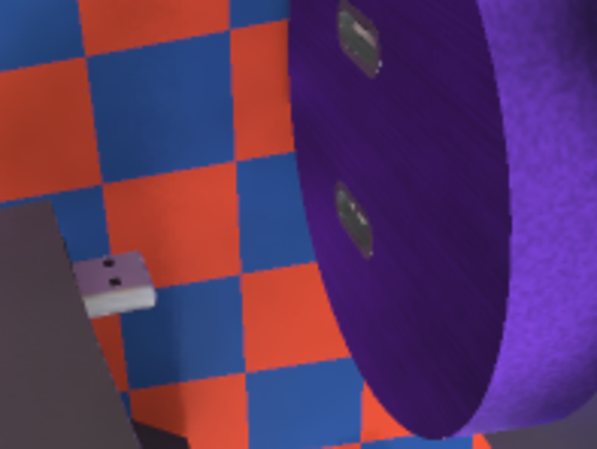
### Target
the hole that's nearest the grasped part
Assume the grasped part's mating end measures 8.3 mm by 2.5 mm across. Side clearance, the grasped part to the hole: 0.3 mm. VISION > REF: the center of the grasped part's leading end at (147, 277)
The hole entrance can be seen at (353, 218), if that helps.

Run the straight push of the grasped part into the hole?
No. Move the grasped part 2 mm toward the top of the picture and 2 mm to the far side. Then slide it straight in.

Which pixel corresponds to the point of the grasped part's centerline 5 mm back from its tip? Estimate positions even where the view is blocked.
(96, 286)

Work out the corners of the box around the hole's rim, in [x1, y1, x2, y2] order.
[338, 190, 369, 249]

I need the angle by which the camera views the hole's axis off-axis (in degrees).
73

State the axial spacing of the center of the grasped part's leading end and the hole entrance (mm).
20

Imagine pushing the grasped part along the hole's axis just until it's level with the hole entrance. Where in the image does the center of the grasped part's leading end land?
(365, 240)
